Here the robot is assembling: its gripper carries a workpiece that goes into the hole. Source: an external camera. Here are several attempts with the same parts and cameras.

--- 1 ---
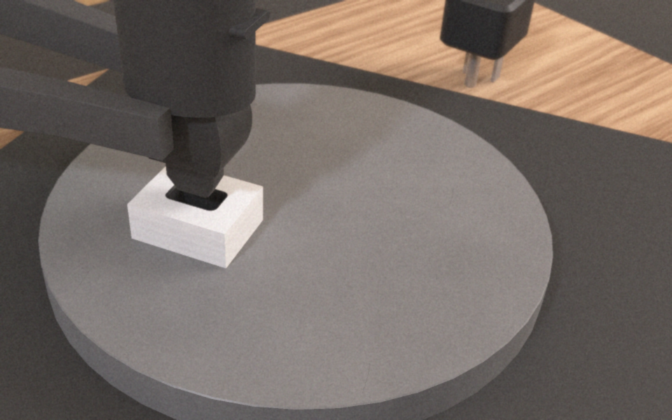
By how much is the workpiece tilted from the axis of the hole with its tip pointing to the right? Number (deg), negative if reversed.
0
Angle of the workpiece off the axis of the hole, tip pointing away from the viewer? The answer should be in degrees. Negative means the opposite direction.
0
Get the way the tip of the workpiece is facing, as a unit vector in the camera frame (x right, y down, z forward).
[-0.06, 0.79, 0.62]
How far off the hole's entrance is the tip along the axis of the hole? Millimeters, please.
2 mm

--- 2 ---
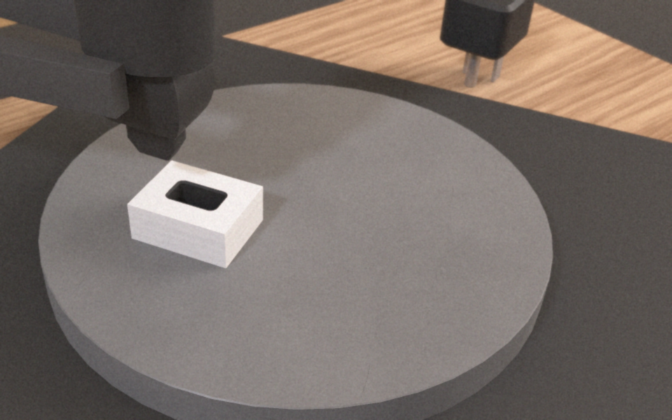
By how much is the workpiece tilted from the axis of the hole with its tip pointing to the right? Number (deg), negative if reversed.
0
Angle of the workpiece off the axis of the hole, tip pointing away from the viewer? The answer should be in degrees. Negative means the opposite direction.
2
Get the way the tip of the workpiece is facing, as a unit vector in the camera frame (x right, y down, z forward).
[-0.07, 0.76, 0.64]
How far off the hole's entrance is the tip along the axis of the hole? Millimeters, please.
12 mm

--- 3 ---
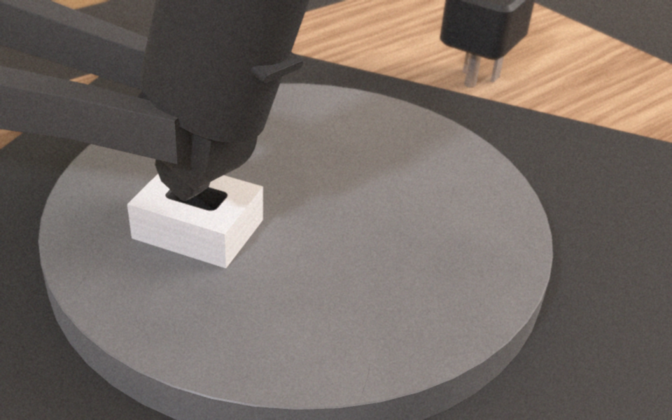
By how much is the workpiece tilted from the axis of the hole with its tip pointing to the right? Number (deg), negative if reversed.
-14
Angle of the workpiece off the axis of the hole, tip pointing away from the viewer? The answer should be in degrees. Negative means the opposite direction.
9
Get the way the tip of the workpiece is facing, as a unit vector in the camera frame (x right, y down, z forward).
[-0.32, 0.68, 0.66]
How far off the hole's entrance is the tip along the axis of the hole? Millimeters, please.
6 mm

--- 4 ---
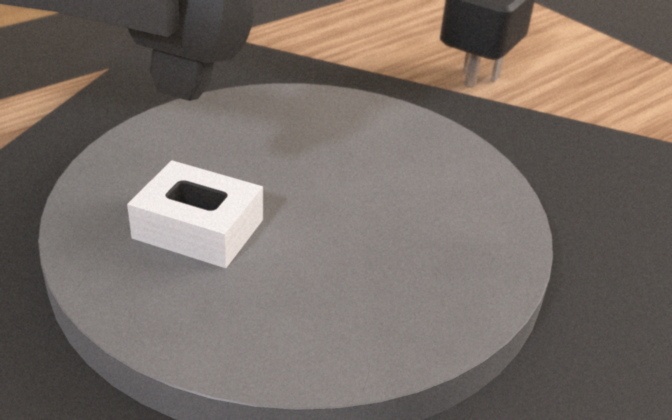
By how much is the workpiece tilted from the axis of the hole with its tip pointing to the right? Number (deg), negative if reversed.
-12
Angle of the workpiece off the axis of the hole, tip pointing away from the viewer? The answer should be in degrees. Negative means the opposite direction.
-18
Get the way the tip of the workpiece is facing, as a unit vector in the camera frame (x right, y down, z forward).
[-0.21, 0.93, 0.30]
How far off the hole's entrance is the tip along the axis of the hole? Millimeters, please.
29 mm

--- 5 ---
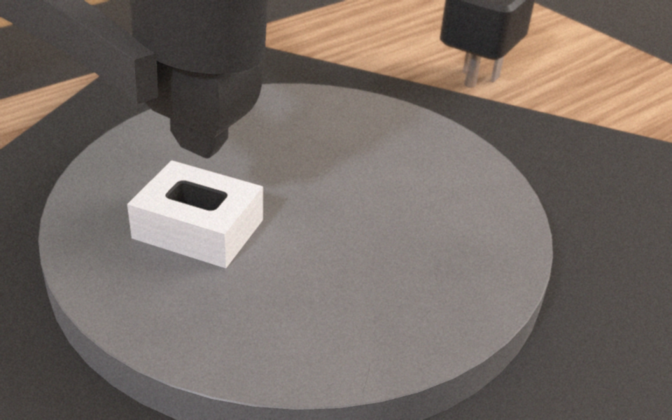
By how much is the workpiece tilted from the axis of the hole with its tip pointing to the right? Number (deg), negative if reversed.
-2
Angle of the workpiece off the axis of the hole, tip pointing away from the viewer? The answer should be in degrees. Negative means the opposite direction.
2
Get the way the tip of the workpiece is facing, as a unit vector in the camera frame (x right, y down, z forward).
[-0.10, 0.77, 0.63]
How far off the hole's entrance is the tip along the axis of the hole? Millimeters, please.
14 mm
